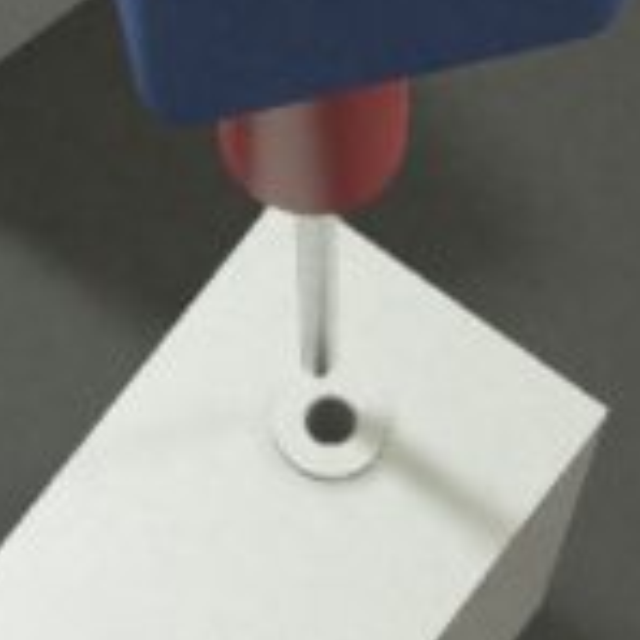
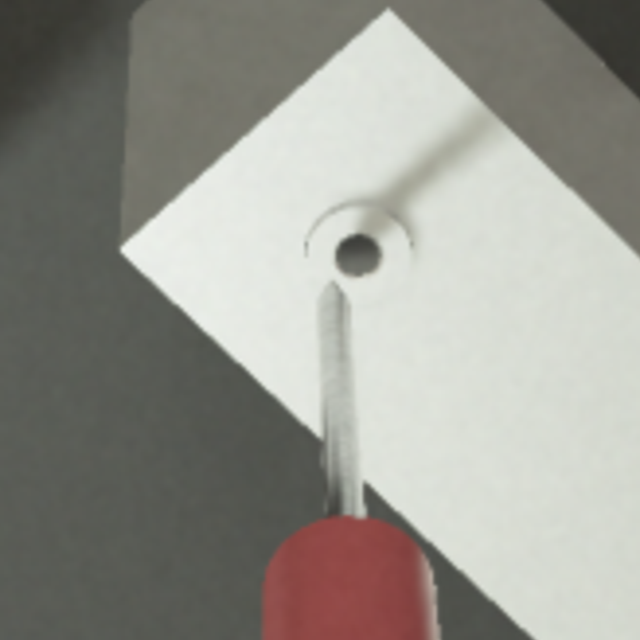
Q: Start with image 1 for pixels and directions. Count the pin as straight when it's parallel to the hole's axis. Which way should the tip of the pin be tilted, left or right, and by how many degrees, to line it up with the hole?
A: Left, 2.2 degrees
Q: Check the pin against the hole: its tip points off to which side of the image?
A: Right
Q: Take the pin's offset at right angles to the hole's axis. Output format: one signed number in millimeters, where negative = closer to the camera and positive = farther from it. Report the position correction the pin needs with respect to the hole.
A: -1.7
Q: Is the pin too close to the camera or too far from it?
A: Too far
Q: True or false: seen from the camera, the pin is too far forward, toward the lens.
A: False
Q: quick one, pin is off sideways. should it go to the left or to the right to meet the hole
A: to the right
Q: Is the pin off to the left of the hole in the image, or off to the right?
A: It's off to the left.
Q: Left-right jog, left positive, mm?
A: -0.9 mm
